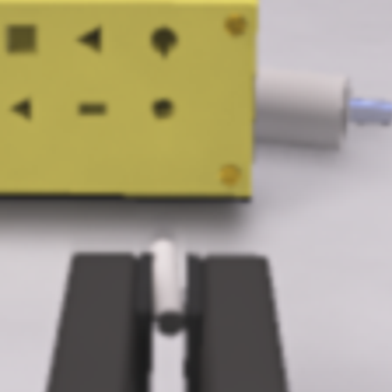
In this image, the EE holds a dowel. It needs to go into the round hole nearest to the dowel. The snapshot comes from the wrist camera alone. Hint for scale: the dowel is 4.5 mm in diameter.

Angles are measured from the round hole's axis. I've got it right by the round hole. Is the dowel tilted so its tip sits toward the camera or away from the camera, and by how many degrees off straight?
Tip away from the camera, 5°
